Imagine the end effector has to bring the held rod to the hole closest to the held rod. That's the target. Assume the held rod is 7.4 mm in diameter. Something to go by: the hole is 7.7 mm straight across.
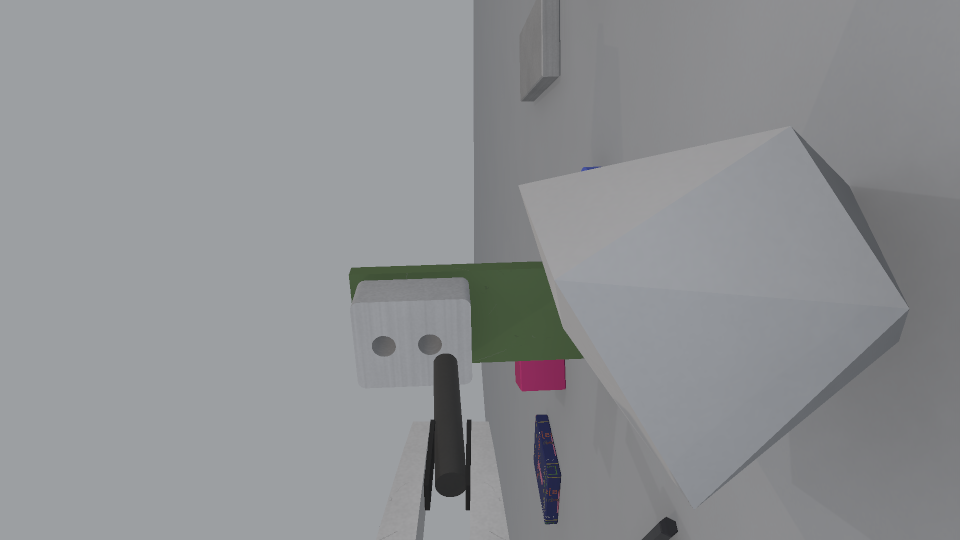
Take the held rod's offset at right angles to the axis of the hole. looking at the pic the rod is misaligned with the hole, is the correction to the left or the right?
to the left
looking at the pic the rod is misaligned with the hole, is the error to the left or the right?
to the right
